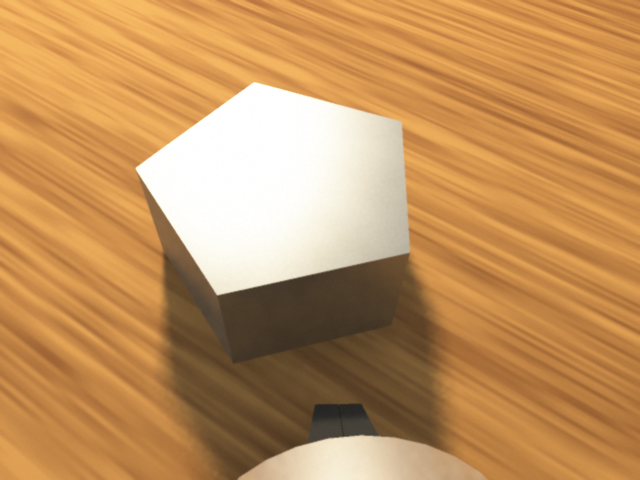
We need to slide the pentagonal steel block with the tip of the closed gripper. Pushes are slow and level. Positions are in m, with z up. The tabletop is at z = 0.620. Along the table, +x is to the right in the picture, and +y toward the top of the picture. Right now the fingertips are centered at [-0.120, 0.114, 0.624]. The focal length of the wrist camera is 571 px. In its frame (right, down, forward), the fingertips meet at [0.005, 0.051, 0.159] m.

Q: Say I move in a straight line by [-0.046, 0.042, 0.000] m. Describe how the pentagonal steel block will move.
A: It slides, and turns clockwise by about 35° (seen from above).
